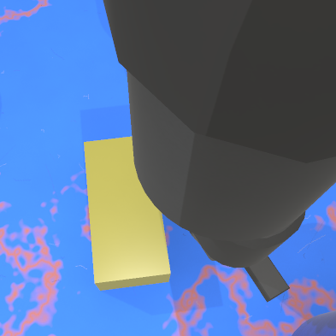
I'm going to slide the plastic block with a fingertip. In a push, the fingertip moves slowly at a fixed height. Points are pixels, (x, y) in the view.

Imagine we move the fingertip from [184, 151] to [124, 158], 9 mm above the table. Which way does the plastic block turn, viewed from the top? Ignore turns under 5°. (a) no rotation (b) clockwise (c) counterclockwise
c

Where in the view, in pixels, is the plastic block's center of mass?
[125, 210]
